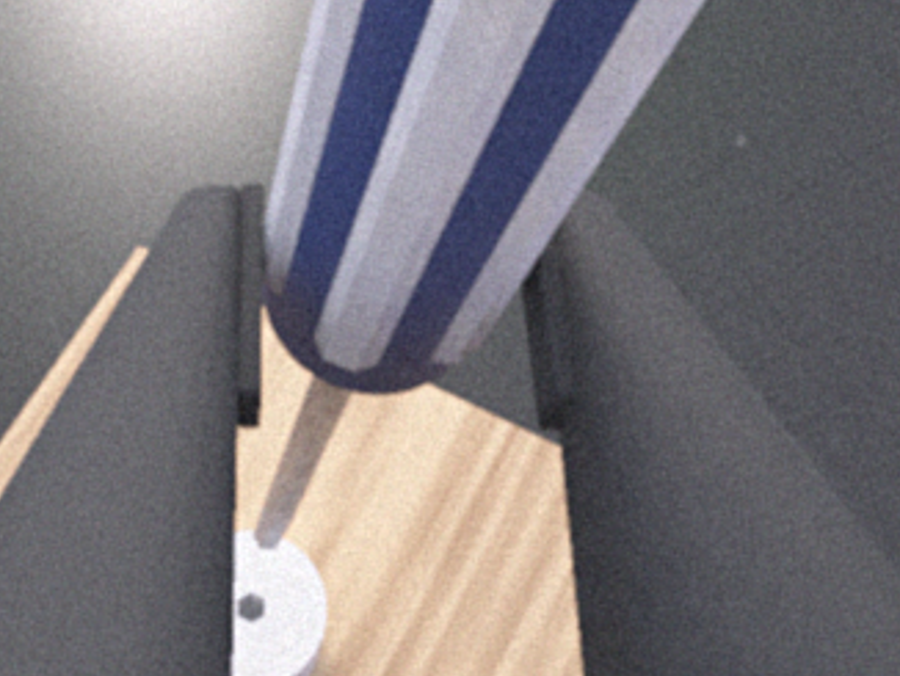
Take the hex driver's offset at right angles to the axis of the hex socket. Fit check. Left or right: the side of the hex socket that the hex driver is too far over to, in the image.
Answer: Right

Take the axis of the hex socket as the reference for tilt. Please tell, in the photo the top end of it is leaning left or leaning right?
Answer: right

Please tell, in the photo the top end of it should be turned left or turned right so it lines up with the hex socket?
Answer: left

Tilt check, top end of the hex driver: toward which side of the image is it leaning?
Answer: Right

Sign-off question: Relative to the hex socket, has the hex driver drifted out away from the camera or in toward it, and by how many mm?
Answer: Out away from the camera, 2.5 mm

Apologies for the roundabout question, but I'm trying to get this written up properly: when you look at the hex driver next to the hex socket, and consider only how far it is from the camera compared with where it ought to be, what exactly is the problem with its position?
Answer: It's too far from the camera

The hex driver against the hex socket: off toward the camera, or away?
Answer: away

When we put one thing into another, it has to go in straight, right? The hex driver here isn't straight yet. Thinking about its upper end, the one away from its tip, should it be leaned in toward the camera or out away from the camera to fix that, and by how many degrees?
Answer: Out away from the camera, 3 degrees.
